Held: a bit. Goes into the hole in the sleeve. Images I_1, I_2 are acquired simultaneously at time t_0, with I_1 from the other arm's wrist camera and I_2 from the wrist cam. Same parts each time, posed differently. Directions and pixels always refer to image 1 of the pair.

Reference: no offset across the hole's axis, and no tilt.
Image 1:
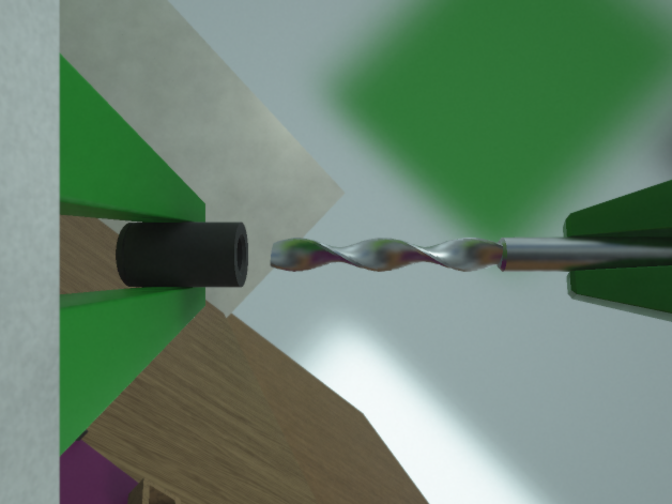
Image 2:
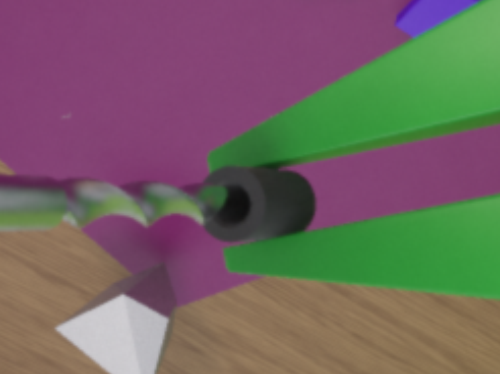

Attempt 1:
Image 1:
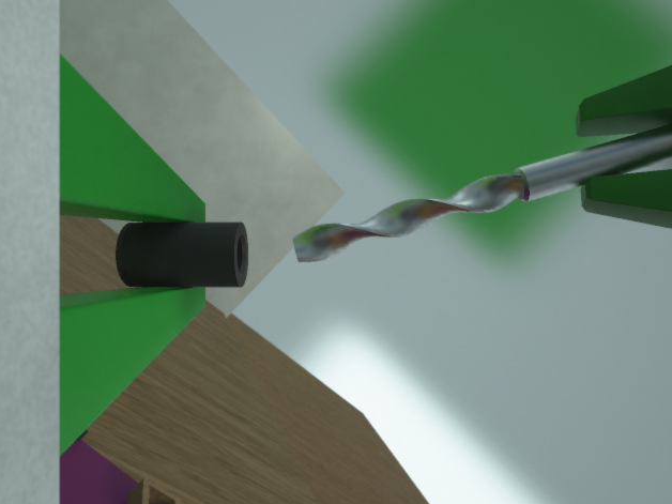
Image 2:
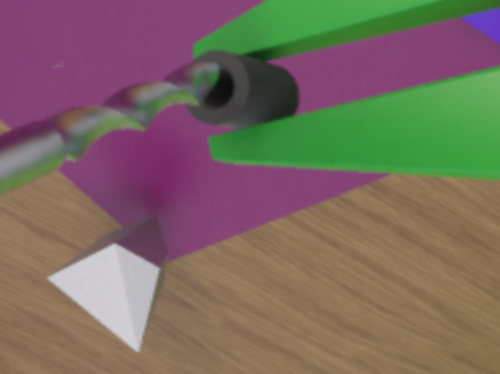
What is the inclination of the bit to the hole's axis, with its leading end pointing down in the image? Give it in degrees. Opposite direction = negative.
+16
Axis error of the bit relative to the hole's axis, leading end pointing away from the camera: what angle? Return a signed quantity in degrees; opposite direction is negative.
-4
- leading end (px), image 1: [295, 249]
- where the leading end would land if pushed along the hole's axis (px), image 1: [236, 249]
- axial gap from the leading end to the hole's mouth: 0.0127 m

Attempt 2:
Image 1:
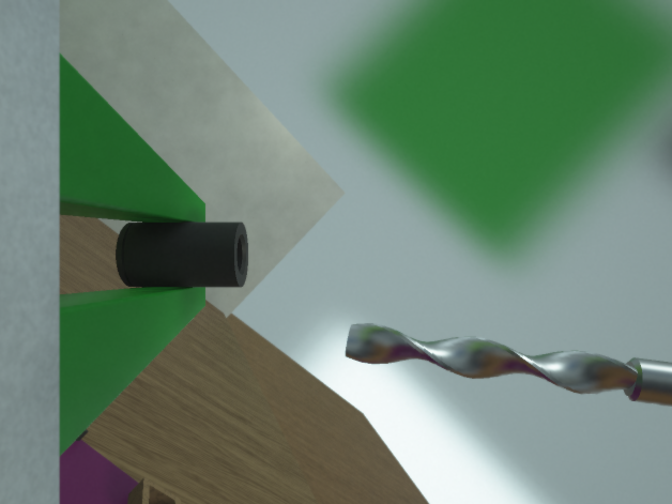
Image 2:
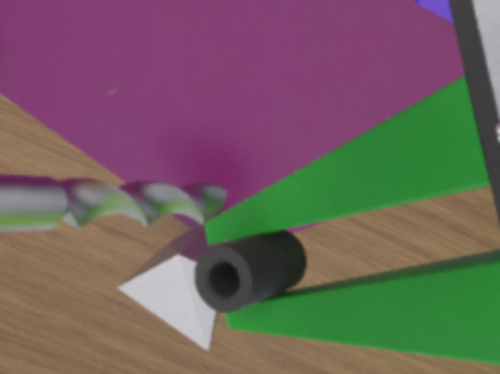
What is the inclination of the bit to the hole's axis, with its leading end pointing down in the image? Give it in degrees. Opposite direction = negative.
-7
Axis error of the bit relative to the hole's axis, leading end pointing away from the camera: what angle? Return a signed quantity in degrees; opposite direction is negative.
+6
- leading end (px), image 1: [348, 340]
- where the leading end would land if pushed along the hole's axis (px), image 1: [221, 339]
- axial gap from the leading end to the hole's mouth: 0.0243 m

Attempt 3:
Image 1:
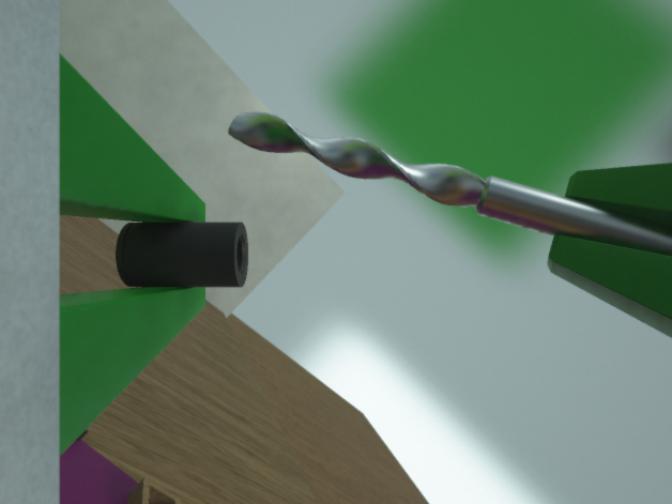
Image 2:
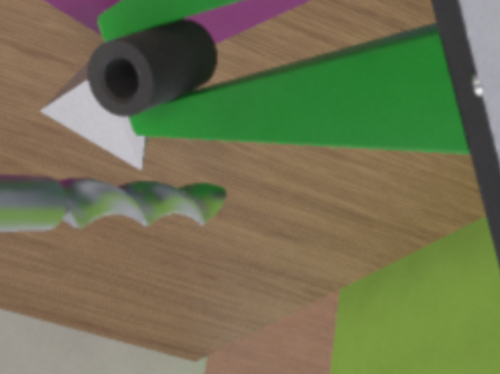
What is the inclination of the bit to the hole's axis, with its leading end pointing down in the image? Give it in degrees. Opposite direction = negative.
-17
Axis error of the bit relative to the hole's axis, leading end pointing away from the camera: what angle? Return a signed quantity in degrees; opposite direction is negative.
+7
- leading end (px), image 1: [236, 123]
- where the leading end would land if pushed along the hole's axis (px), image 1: [227, 123]
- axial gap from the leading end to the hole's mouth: 0.0017 m

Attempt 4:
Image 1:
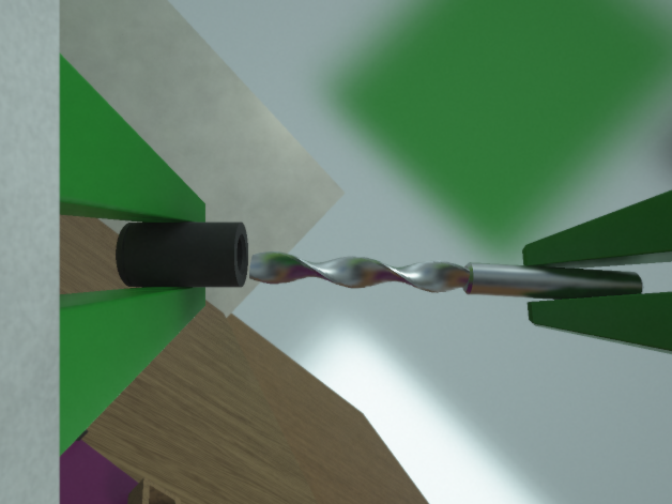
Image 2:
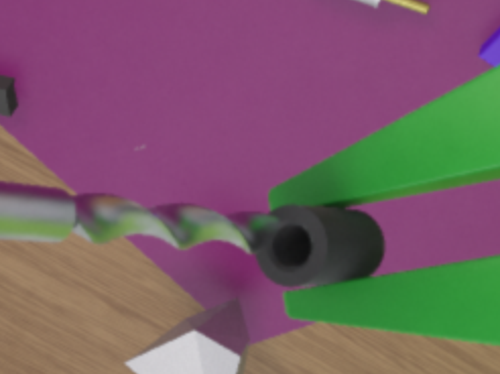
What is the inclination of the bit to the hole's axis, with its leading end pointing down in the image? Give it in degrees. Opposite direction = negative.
-3
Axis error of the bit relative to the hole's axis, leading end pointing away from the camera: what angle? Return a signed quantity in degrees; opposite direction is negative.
-5
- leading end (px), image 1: [251, 266]
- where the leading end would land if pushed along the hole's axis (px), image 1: [245, 266]
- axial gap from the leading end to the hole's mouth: 0.0014 m

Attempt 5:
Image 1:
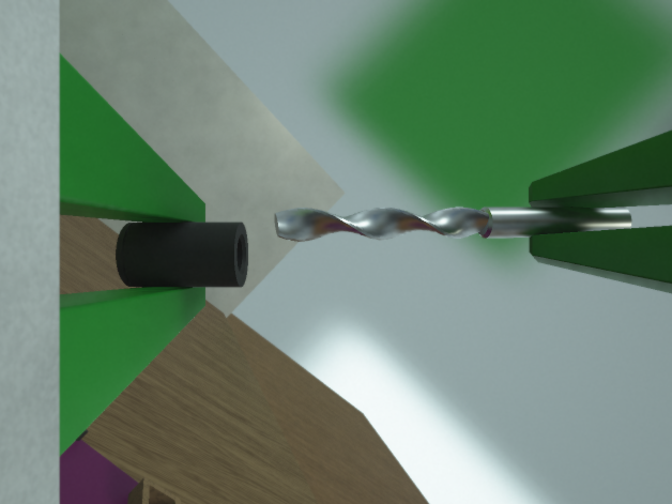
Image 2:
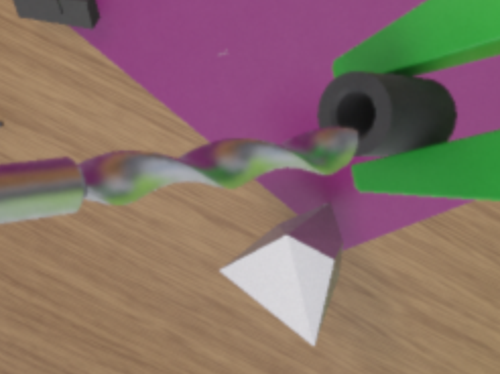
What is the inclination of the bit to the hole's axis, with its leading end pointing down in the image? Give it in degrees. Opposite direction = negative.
+1
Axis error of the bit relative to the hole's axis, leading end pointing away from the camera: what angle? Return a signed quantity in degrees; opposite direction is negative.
-17
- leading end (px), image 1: [276, 224]
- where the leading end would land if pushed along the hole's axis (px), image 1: [239, 225]
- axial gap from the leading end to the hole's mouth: 0.0082 m
